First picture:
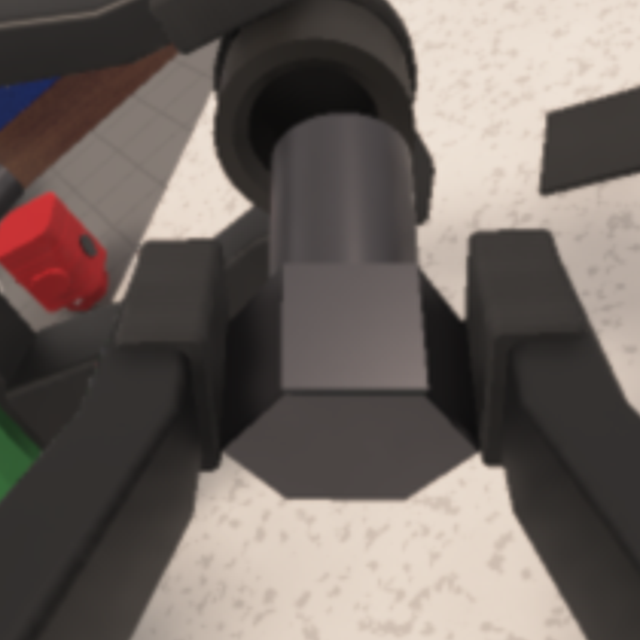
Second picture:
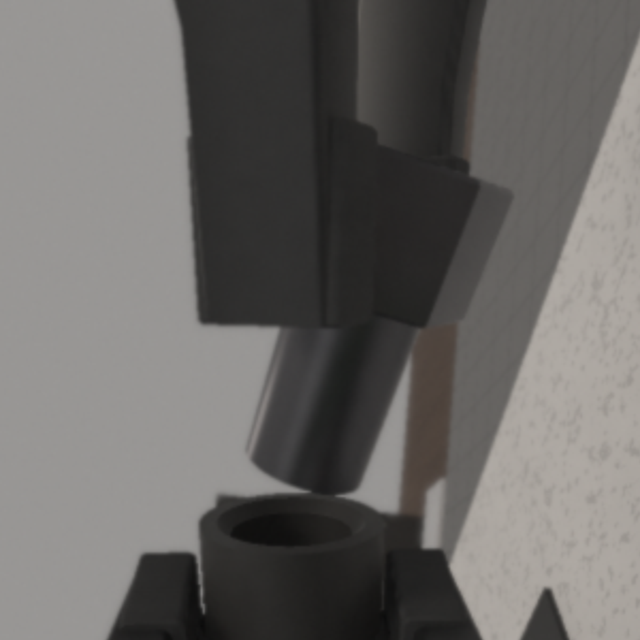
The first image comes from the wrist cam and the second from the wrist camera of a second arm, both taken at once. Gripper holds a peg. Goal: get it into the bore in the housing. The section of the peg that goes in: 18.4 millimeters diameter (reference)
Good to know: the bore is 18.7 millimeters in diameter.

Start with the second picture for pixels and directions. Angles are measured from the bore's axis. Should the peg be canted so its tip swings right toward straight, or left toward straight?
Right
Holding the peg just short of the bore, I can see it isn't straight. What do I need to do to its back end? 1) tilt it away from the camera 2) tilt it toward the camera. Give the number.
1
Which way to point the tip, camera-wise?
Toward the camera.
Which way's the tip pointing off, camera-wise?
Away from the camera.
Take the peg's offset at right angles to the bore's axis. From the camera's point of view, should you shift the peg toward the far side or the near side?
The near side
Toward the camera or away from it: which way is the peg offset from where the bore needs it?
Away
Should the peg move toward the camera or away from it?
toward
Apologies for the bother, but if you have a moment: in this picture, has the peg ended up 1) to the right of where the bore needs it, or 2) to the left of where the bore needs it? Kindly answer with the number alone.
1
